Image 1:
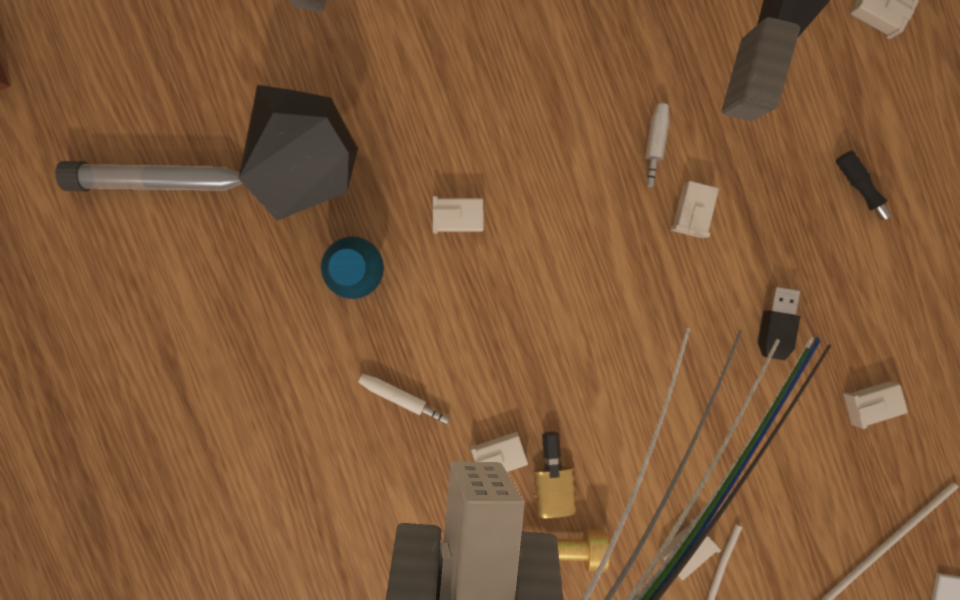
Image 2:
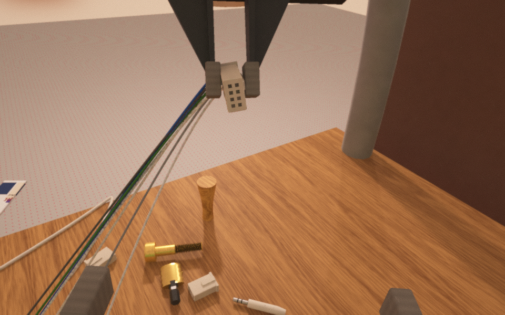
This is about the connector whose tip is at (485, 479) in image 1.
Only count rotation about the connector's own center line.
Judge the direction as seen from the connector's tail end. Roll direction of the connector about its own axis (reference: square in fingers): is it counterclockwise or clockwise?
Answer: clockwise
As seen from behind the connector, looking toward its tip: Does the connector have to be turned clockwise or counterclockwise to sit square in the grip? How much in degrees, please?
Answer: counterclockwise, 10°
